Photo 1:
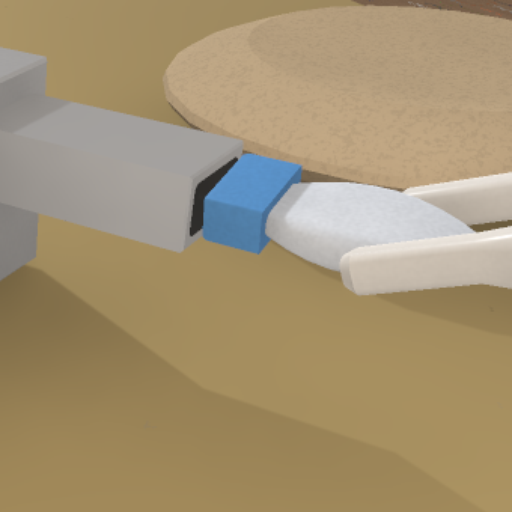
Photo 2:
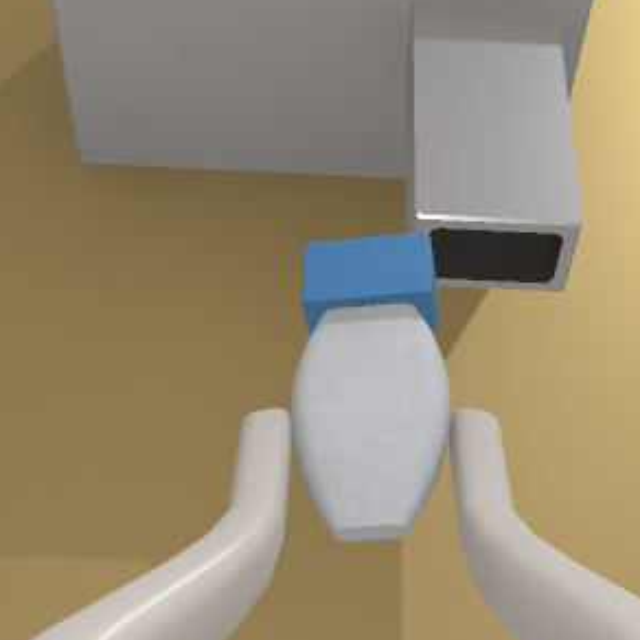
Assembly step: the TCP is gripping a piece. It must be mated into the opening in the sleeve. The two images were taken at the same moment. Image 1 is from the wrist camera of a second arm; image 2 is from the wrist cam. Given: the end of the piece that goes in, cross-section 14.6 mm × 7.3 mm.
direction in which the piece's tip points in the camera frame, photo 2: [0.00, -0.80, 0.59]
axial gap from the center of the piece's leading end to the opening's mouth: 7.7 mm
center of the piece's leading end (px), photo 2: (370, 257)
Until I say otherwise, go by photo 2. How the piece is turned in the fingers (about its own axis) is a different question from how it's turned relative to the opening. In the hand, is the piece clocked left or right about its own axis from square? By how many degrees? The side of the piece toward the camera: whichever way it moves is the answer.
left, 7°
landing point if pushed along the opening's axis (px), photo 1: (177, 183)
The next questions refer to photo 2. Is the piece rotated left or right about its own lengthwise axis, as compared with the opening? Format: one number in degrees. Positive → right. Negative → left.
-11
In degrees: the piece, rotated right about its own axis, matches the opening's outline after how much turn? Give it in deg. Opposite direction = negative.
11
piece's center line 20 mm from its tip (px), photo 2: (370, 395)
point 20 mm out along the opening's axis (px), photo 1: (330, 225)
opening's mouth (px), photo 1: (214, 196)
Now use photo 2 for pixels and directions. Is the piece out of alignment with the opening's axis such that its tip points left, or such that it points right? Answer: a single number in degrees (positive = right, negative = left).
-1
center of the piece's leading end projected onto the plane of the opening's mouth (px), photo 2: (371, 209)
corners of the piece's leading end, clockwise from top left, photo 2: (306, 242), (426, 231), (432, 271), (316, 281)
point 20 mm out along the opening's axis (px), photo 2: (500, 384)
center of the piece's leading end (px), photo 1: (223, 195)
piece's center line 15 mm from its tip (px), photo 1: (319, 218)
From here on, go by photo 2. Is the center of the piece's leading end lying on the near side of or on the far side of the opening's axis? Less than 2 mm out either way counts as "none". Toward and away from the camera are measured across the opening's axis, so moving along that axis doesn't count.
near side
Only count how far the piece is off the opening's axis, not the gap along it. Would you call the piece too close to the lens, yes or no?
Yes
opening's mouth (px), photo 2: (492, 256)
